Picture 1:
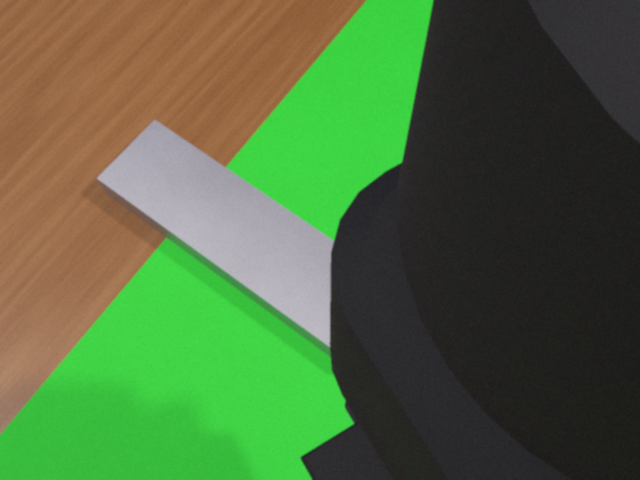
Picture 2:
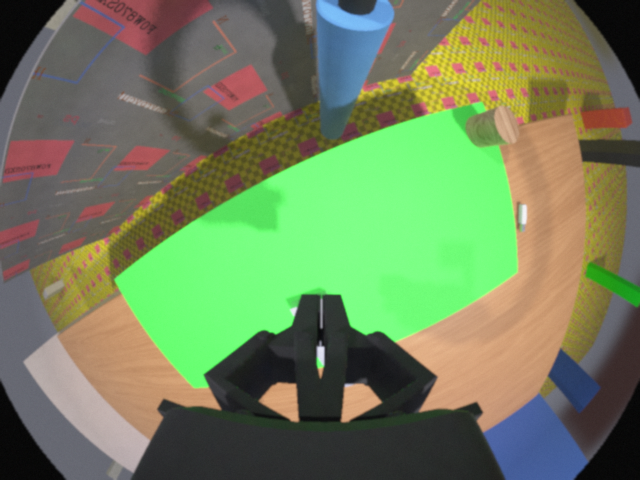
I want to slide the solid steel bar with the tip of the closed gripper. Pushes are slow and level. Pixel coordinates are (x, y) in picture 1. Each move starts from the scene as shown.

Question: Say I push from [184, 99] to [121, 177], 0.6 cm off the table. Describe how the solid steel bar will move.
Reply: It slides, and turns counterclockwise by about 25° (seen from above).

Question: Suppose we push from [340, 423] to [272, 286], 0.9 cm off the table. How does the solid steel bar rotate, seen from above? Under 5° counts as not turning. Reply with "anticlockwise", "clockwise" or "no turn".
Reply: anticlockwise

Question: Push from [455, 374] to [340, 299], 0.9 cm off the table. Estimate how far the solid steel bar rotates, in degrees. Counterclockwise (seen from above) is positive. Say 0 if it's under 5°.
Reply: 0
